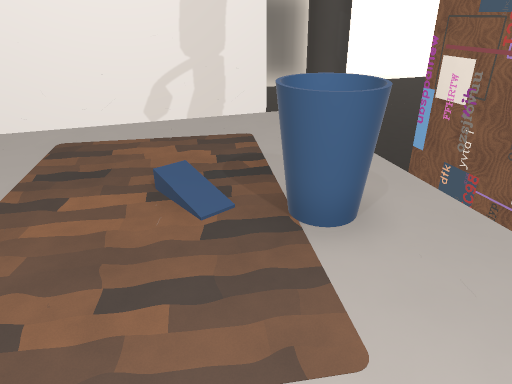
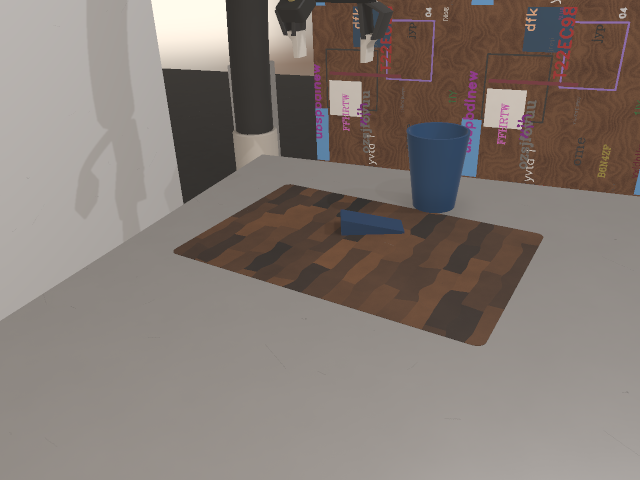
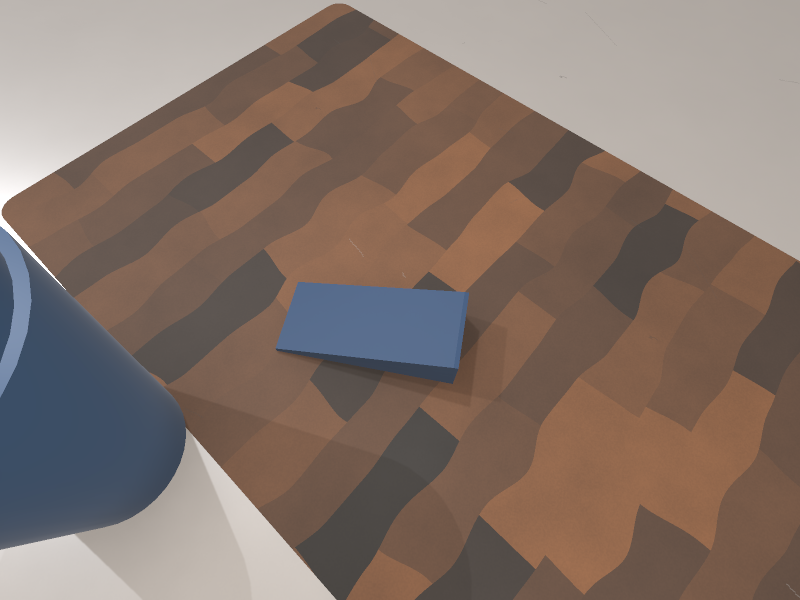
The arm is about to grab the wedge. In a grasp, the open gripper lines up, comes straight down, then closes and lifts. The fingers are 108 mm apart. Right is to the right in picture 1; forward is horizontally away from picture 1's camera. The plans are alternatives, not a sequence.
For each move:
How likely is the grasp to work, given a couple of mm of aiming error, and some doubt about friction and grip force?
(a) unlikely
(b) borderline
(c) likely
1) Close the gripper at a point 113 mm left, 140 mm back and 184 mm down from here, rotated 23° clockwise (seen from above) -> b
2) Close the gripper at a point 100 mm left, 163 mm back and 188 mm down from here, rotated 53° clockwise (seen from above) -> c
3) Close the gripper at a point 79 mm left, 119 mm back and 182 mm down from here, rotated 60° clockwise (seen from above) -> a
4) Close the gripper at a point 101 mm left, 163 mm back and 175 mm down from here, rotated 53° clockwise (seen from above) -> a
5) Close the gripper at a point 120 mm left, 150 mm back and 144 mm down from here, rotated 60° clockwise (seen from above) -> a
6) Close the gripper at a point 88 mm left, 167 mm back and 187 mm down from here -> a
